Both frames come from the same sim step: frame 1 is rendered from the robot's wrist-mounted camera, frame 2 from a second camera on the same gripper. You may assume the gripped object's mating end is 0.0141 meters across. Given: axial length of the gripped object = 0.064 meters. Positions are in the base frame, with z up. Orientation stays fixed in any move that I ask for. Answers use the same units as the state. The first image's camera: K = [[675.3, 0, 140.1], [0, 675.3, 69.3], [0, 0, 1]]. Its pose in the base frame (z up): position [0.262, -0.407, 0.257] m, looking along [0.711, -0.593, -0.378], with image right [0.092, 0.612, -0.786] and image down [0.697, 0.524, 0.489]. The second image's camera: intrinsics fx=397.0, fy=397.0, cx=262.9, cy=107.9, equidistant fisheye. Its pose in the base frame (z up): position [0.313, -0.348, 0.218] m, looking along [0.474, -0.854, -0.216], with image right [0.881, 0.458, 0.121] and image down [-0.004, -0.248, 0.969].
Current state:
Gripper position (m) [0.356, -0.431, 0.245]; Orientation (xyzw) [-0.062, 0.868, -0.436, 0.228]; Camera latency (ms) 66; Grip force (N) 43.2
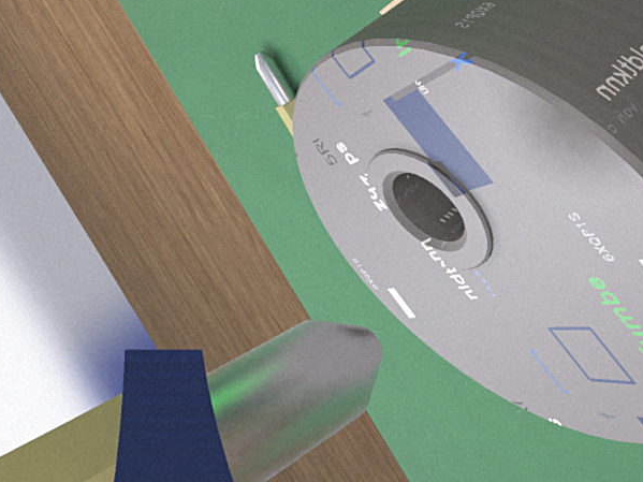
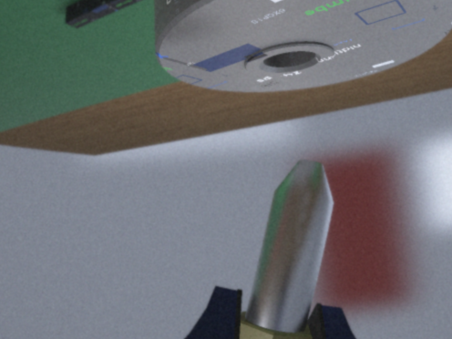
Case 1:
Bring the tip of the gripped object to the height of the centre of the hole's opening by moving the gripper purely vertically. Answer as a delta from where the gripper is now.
[0.000, 0.000, -0.029]
